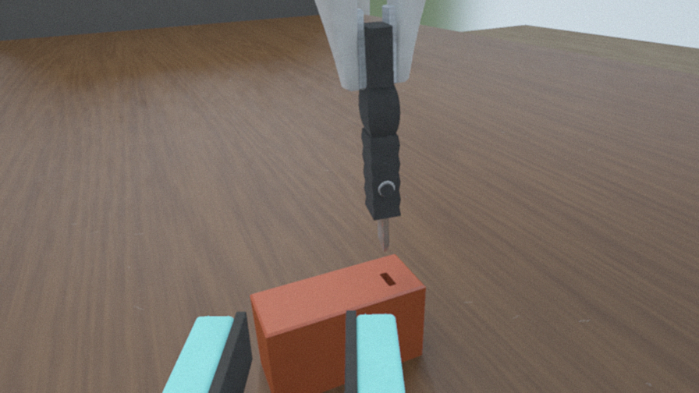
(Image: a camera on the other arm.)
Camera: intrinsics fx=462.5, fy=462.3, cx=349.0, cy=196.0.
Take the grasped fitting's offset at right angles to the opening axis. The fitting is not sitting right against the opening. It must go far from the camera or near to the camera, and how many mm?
Far from the camera, by 4 mm.
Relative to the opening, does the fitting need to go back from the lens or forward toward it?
Back from the lens, 4 mm.
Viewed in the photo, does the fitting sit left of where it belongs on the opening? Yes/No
Yes
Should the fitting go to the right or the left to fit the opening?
It should go to the right.
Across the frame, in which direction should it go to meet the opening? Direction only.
right
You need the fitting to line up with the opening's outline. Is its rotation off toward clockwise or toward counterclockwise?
It's off toward clockwise.
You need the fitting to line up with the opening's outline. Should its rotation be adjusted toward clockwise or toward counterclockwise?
It should be adjusted toward counterclockwise.
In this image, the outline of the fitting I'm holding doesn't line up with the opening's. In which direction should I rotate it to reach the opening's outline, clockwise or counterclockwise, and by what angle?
Counterclockwise, 11°.
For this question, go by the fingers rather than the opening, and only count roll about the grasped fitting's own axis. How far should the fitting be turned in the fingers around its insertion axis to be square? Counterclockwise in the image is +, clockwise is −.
11°
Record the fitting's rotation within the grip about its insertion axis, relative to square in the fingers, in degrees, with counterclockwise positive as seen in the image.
-11°
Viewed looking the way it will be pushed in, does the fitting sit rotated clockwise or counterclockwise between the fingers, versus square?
clockwise
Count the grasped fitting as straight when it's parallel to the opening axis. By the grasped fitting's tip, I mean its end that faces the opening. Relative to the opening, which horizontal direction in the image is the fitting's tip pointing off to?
Right
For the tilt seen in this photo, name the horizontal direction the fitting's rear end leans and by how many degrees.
Left, 2°
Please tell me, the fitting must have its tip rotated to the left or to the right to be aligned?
To the left.
